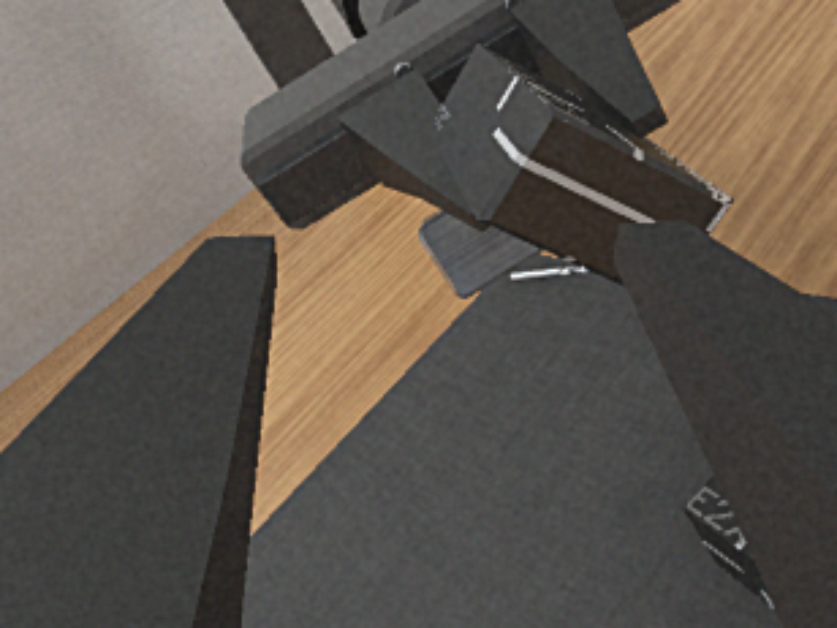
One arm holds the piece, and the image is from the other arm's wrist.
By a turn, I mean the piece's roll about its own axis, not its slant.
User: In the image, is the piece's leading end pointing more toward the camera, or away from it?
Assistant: toward
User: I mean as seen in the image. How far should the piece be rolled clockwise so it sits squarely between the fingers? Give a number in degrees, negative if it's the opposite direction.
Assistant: 30.8
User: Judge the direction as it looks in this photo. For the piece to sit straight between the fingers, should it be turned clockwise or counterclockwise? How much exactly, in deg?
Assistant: 30.8° clockwise
